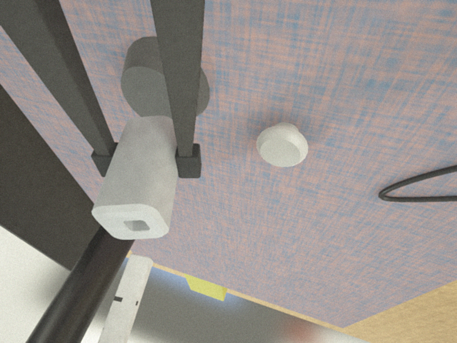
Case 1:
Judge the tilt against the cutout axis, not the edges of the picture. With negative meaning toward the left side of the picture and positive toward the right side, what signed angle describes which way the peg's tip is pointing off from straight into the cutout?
+7°

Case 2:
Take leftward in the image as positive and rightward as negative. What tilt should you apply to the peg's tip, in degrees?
7°

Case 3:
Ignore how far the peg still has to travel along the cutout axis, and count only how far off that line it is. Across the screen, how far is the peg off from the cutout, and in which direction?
4.4 mm to the right

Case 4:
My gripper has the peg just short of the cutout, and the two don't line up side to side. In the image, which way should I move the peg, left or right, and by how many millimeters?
Left, 4.4 mm

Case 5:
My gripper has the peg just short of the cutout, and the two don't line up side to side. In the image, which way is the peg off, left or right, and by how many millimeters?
Right, 4.4 mm

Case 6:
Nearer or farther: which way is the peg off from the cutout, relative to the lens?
Nearer

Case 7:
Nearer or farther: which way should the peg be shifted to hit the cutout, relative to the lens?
Farther

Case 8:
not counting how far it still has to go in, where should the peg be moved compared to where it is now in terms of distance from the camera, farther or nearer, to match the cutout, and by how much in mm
farther, 2.0 mm

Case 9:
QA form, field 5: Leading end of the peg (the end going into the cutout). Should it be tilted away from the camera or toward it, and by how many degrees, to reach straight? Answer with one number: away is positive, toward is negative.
14°

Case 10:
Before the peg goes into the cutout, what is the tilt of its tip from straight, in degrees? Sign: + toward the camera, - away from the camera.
+14°

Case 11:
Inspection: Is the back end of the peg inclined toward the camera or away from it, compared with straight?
The back end is inclined 14° away from the camera.
